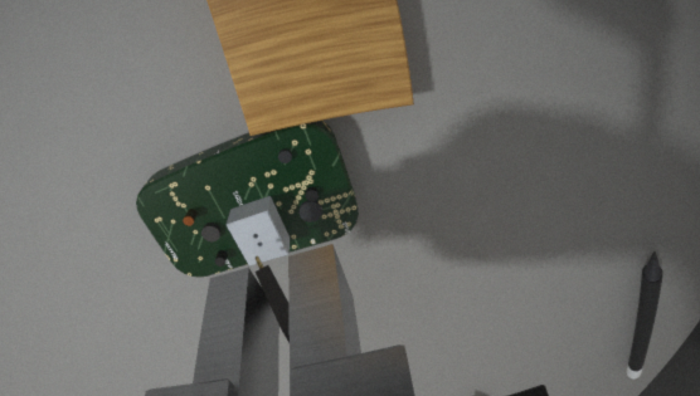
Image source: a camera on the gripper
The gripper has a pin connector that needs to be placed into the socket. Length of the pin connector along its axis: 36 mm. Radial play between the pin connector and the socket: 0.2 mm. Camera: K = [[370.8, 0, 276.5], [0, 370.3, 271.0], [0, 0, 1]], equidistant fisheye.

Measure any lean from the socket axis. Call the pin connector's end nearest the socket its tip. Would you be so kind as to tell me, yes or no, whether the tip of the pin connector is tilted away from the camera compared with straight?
Yes

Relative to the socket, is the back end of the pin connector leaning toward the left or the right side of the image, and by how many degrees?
Toward the right side, 18 degrees

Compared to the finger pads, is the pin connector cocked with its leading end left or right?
left

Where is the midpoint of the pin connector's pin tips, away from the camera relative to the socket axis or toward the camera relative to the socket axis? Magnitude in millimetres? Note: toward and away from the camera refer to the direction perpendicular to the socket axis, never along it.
away, 2.7 mm
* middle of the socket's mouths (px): (258, 240)
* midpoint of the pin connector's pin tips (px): (259, 262)
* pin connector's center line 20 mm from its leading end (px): (277, 298)
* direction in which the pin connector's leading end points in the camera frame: [-0.28, -0.52, 0.81]
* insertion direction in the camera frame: [0.06, -0.64, 0.77]
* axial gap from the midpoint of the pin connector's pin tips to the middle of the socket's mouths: 7.7 mm
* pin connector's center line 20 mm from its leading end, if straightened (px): (252, 307)
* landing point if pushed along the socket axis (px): (261, 247)
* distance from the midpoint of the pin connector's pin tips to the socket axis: 3.1 mm
